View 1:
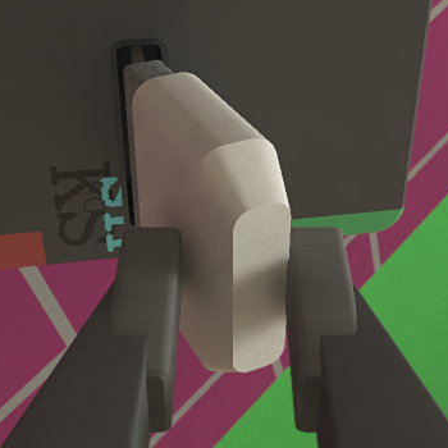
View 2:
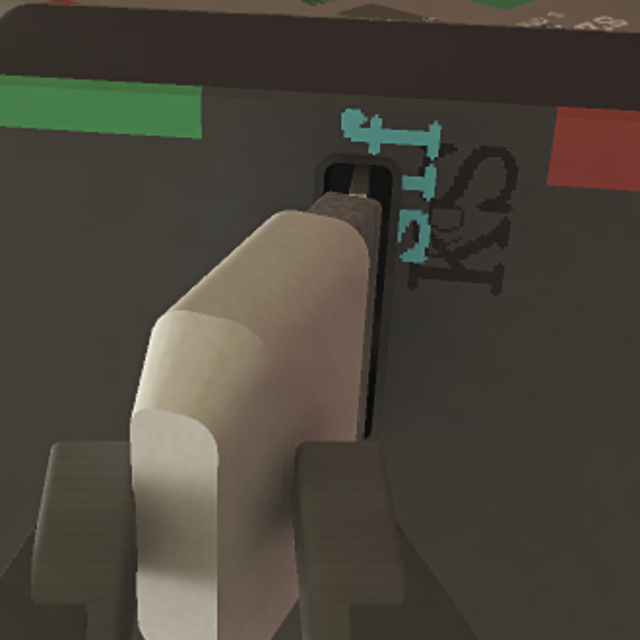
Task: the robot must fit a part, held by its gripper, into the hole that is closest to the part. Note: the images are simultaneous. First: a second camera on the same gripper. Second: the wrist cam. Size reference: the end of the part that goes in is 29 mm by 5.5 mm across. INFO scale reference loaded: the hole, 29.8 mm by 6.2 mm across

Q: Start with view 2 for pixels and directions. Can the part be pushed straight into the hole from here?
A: Not yet. Tilt the part's tail end 16° to the right, pivoting on its leading end. Then slide it straight in.
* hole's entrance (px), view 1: (144, 141)
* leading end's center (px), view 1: (147, 158)
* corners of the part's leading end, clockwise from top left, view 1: (122, 65), (161, 58), (169, 237), (136, 246)
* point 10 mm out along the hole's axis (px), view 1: (150, 175)
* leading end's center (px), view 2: (344, 339)
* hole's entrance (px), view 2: (349, 310)
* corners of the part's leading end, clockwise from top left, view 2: (324, 188), (383, 199), (361, 473), (310, 460)
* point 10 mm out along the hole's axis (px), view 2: (340, 361)
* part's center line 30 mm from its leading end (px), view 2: (201, 511)
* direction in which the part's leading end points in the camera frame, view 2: [0.44, -0.51, 0.74]
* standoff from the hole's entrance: 5.6 mm
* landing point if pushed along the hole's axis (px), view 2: (349, 312)
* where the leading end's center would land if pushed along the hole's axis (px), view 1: (144, 139)
